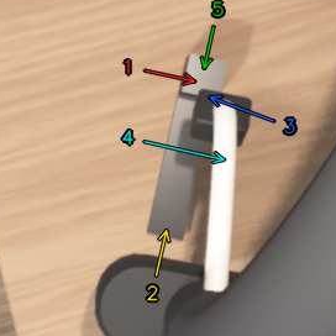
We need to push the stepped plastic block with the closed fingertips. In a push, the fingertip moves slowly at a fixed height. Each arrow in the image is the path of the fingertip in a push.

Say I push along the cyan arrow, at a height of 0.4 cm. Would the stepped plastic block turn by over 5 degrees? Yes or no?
Yes
